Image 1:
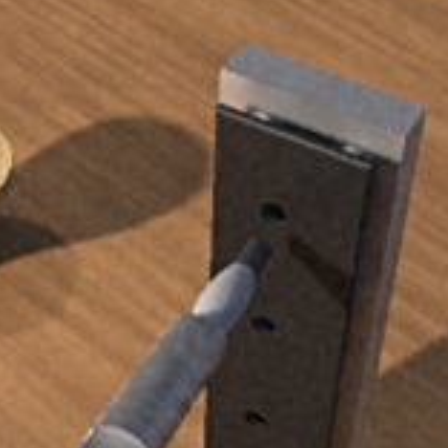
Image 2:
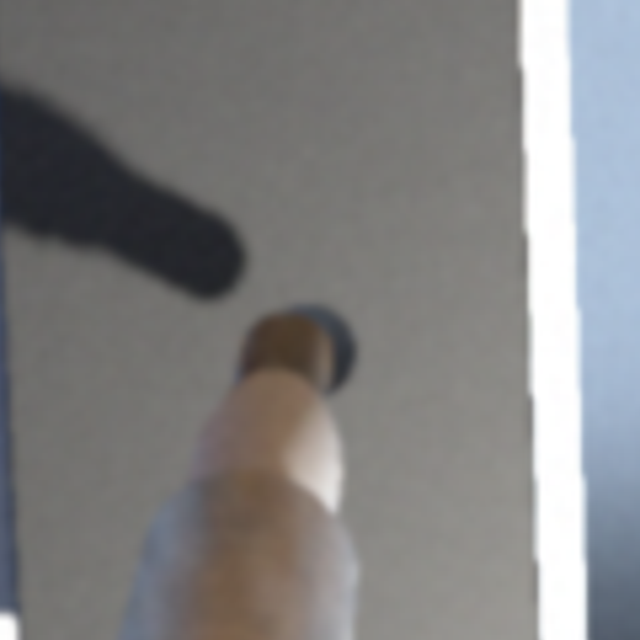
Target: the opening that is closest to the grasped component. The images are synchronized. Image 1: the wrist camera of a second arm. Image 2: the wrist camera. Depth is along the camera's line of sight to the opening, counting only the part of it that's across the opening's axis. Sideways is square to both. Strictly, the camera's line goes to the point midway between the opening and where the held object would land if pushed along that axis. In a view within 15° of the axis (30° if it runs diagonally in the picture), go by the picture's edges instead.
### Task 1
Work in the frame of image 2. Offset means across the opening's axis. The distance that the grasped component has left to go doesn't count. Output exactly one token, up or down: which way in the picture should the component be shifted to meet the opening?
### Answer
down
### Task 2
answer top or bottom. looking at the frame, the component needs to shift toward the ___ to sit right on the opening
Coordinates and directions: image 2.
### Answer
bottom
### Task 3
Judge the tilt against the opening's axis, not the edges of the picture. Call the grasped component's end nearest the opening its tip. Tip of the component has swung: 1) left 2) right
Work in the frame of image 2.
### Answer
2
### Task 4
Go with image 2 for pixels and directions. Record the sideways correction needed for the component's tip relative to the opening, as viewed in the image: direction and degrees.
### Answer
Left, 6°
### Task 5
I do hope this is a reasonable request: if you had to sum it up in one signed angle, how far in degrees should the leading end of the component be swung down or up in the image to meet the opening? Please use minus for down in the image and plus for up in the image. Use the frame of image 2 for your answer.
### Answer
-11°
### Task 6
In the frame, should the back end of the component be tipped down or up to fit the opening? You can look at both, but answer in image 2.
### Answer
up
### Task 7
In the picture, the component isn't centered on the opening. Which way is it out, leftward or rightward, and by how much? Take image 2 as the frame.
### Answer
Leftward, 1.6 mm
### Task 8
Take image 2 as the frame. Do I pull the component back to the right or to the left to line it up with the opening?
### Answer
right
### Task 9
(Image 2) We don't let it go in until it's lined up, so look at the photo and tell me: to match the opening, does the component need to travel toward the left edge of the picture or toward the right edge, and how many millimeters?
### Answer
Toward the right edge, 1.6 mm
